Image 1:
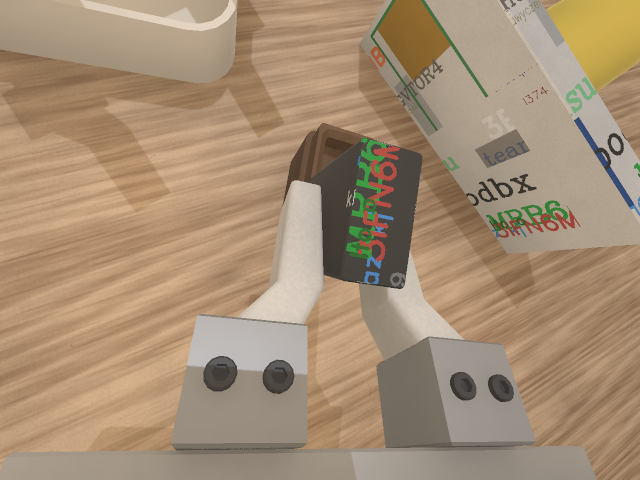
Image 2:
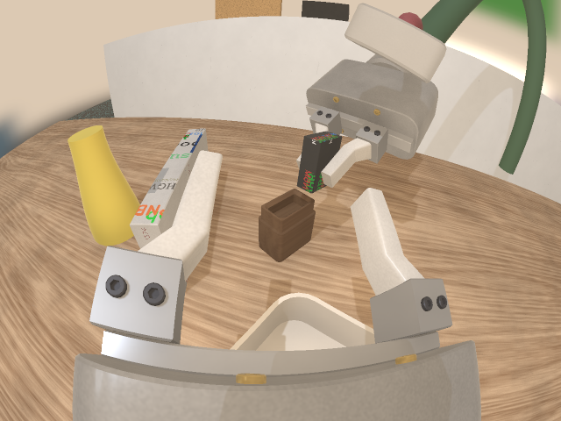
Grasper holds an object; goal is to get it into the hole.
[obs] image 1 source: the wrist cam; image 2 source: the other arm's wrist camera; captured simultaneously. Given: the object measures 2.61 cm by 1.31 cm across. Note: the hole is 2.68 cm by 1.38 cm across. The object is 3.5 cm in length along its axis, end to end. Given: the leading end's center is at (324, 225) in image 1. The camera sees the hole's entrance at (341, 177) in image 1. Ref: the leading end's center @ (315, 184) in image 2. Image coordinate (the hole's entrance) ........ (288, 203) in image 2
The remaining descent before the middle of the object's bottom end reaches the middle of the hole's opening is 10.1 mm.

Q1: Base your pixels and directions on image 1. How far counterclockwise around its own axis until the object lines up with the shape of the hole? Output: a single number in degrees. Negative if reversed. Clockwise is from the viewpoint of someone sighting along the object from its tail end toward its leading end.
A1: -2
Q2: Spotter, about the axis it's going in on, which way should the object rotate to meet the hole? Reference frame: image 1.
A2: Clockwise
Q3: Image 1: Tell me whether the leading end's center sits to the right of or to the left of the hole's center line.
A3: Left
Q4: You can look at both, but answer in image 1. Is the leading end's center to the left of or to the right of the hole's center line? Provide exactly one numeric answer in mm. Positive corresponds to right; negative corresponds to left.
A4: -9.1
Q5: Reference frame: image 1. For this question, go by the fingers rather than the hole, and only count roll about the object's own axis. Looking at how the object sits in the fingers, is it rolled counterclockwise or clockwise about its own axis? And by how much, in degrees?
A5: 0 degrees
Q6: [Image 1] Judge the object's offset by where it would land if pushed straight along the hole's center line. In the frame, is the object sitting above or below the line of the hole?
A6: Below
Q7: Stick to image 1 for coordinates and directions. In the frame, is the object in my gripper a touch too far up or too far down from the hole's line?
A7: down
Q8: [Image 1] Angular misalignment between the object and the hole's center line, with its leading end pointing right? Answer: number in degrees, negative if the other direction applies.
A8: 0
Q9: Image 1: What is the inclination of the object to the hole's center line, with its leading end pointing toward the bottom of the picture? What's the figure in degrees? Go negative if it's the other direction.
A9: -5
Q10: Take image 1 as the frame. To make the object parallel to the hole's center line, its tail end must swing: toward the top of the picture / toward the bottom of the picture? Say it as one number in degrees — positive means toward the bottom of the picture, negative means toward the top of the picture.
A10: -5
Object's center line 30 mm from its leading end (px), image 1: (371, 216)
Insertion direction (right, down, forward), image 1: [-0.29, 0.09, 0.95]
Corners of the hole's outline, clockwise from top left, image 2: (267, 206), (294, 191), (309, 200), (281, 216)
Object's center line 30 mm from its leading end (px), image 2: (322, 143)
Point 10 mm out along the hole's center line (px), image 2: (289, 191)
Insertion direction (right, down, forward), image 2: [-0.05, 0.78, 0.63]
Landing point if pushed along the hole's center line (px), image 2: (313, 196)
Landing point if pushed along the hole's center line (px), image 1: (315, 230)
